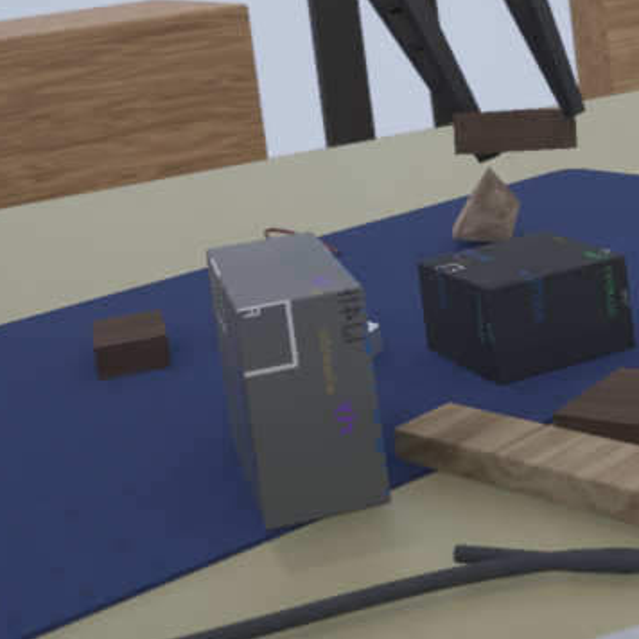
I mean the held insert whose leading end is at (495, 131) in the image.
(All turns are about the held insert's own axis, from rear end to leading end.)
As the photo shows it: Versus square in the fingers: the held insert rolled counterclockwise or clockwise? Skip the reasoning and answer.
Clockwise
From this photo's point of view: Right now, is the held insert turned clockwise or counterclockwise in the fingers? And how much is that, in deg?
Clockwise, 23°
